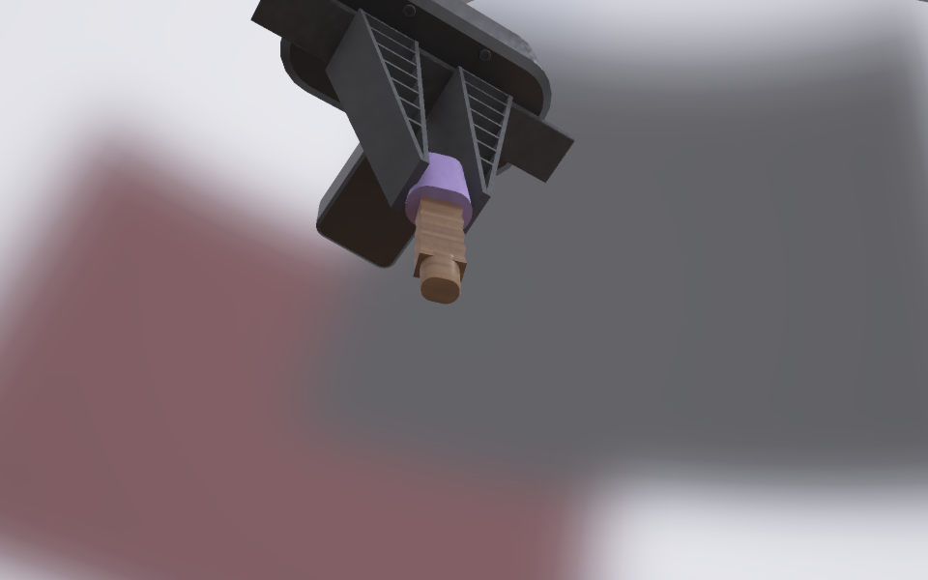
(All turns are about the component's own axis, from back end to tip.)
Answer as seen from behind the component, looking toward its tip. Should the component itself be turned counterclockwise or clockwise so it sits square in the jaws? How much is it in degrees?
counterclockwise, 17°

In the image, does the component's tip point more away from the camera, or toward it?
toward
